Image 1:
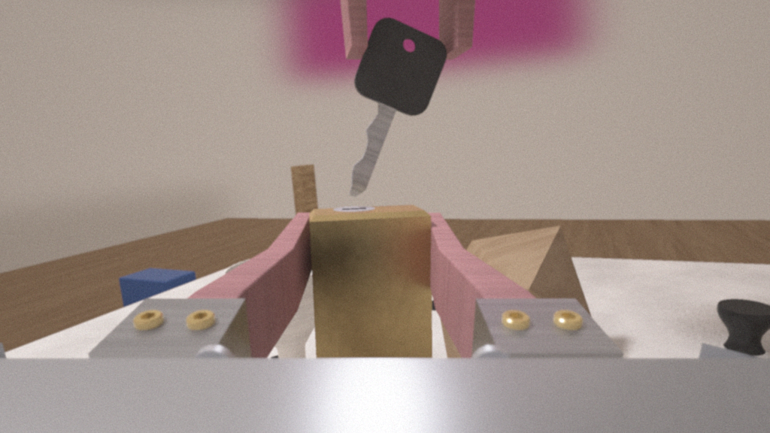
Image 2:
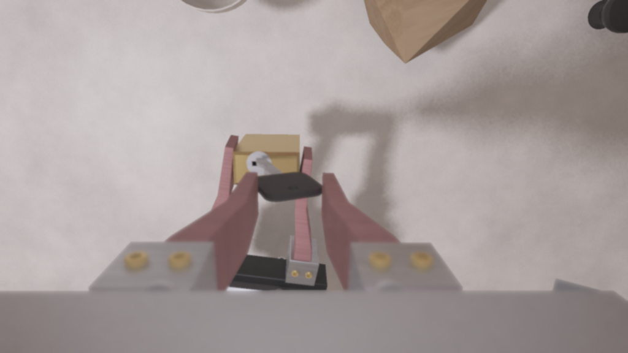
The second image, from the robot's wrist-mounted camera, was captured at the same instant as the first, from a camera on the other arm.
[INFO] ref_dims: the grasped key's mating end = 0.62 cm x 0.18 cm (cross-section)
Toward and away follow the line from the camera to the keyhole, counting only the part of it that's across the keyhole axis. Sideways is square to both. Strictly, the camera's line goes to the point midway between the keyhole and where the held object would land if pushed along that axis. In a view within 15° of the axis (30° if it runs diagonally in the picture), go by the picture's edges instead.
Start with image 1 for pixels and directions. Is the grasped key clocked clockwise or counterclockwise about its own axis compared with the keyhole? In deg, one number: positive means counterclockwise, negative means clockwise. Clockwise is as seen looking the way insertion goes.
0.0
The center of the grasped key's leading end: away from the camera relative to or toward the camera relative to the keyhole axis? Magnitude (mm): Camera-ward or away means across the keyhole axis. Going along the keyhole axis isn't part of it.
Away, 3 mm
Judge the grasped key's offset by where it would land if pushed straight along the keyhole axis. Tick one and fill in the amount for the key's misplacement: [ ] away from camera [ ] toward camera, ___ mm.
Away from camera, 3 mm
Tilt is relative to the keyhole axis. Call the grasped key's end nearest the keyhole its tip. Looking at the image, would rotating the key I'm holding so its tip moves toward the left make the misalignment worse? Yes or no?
Yes
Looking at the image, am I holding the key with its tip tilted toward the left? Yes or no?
Yes
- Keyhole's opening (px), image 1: (354, 208)
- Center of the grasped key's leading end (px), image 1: (352, 195)
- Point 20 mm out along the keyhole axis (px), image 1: (351, 139)
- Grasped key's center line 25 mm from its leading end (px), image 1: (382, 115)
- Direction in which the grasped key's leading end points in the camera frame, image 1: [-0.36, 0.93, 0.10]
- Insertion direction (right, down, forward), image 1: [0.03, 0.99, 0.15]
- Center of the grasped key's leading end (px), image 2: (257, 159)
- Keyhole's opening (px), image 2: (259, 163)
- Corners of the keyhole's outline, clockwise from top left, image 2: (251, 161), (266, 161), (266, 166), (252, 166)
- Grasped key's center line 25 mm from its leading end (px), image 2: (274, 174)
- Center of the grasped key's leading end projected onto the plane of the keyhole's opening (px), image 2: (258, 157)
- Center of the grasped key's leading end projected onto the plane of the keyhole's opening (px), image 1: (352, 207)
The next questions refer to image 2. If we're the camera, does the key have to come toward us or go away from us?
away from us
